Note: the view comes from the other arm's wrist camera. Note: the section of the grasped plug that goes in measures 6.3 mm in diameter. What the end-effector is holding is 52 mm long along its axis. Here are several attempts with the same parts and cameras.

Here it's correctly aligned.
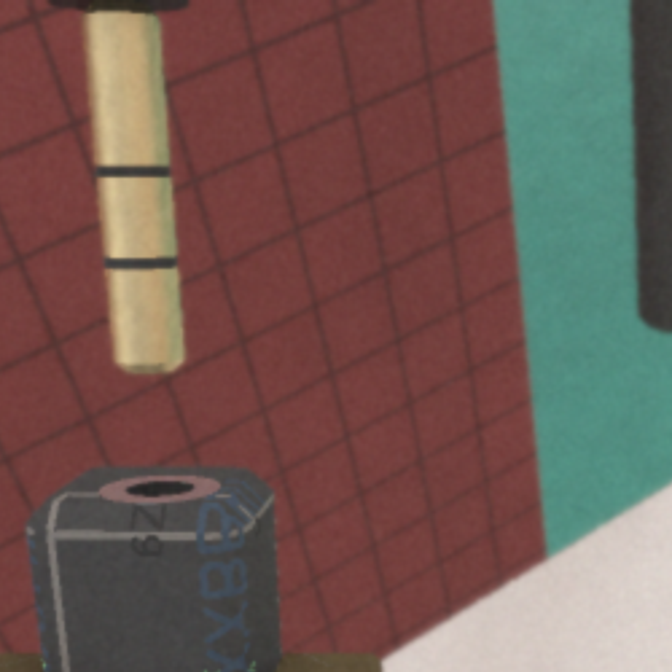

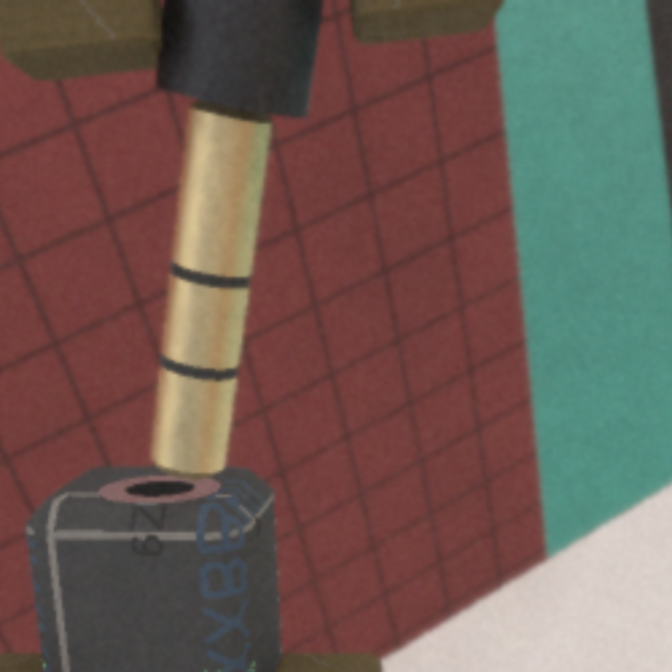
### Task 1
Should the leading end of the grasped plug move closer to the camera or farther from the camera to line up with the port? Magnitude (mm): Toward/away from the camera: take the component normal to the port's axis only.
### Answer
9.9 mm farther
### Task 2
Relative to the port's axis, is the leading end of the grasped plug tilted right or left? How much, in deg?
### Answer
11° left

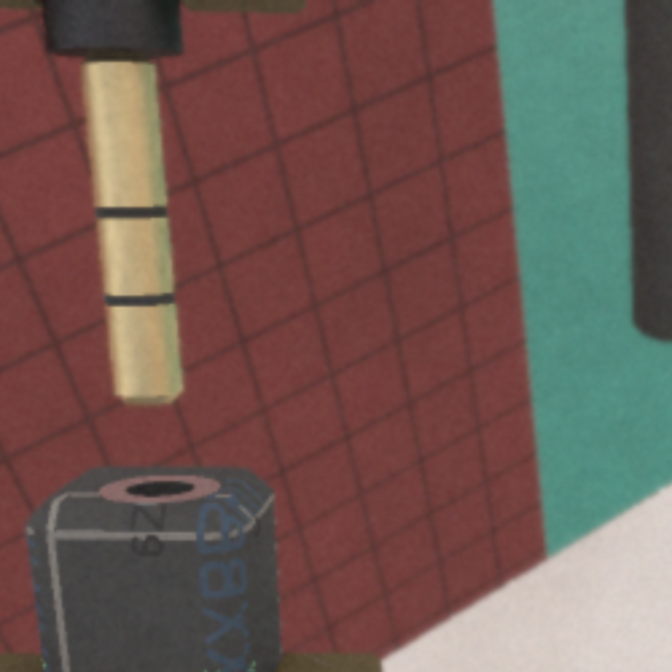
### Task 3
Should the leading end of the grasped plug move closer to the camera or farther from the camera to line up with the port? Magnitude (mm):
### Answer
3.5 mm closer
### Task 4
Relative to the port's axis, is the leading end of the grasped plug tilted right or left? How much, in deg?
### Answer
1° right

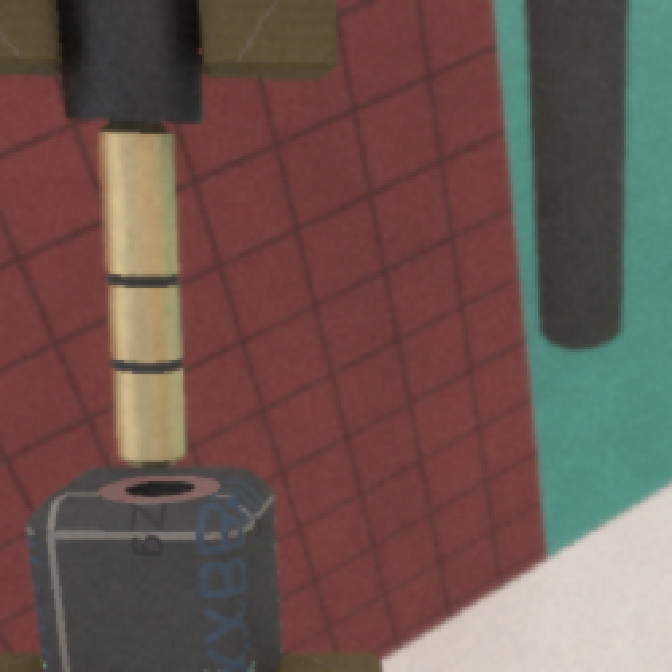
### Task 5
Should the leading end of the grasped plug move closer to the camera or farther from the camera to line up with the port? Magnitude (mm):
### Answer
1.6 mm closer
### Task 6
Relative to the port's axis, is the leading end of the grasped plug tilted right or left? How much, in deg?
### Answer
2° left
